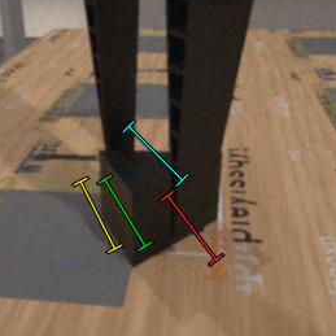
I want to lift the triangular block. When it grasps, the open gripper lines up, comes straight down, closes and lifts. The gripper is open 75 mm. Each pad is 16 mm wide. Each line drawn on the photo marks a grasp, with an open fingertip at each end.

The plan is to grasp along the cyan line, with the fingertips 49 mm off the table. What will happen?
The fingers miss it, and close on air.
